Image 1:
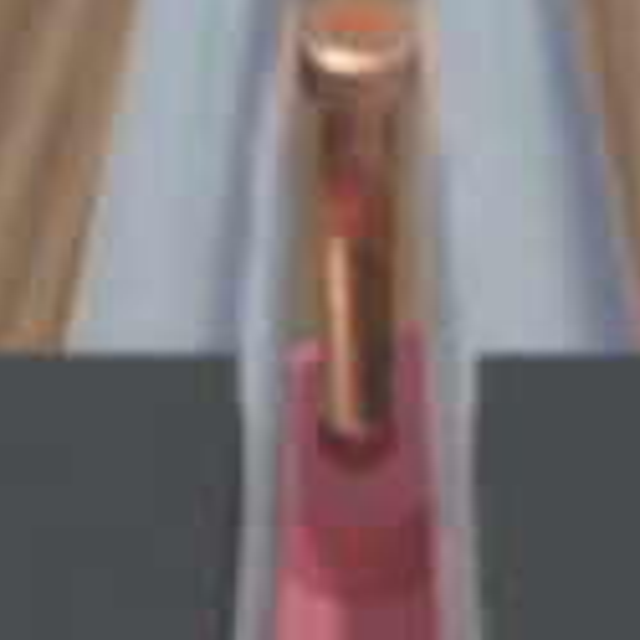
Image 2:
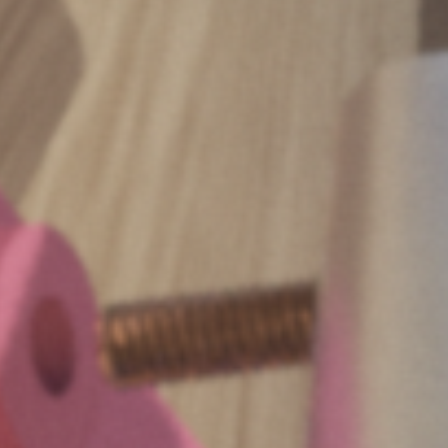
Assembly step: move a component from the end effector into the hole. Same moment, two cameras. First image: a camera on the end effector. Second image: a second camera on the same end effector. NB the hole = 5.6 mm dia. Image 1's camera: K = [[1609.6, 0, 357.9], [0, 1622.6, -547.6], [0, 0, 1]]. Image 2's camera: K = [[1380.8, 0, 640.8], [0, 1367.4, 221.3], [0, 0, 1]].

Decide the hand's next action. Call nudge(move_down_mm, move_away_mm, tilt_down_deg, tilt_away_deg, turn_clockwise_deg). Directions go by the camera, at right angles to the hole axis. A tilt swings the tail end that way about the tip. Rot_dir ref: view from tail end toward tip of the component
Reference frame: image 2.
nudge(-0.4, 0.3, 1, -1, 0)
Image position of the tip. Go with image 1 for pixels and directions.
[358, 404]
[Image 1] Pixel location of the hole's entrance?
[357, 434]
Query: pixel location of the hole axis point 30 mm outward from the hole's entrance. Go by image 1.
[357, 67]
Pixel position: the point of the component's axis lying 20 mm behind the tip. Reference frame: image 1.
[358, 156]
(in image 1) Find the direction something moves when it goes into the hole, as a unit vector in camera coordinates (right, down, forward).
[0.00, 0.95, 0.32]
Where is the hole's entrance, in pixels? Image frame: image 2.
[53, 346]
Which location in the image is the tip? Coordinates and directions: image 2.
[112, 347]
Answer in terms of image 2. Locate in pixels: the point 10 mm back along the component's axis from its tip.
[297, 323]
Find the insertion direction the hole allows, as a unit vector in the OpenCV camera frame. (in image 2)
[-0.99, 0.12, 0.01]
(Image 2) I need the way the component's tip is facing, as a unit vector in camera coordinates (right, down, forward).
[-0.99, 0.13, -0.01]
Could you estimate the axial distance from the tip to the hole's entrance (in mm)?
3.3
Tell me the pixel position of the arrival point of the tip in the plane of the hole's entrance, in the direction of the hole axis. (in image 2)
[51, 354]
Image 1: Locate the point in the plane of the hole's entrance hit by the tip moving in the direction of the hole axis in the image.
[358, 441]
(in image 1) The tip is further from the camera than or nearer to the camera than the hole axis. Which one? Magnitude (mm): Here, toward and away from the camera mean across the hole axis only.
0.5 mm nearer
